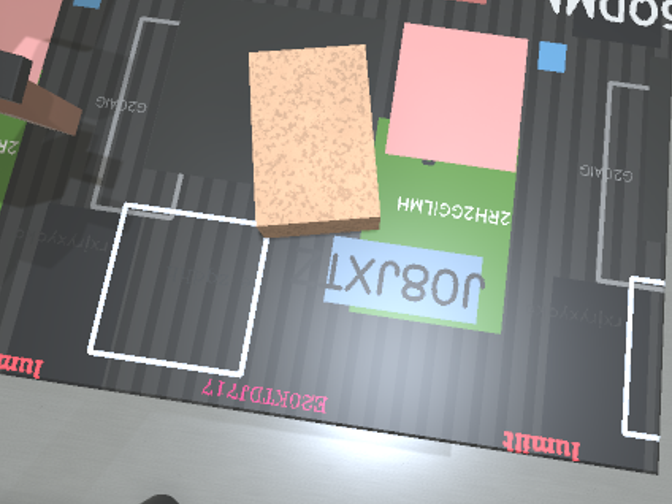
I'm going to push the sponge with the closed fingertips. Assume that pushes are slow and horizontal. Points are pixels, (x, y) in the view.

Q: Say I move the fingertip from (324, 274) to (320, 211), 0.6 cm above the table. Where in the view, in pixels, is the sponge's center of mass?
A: (314, 142)

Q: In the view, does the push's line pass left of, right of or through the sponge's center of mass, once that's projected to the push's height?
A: Through it

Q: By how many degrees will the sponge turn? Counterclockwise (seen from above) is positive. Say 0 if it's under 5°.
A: 0
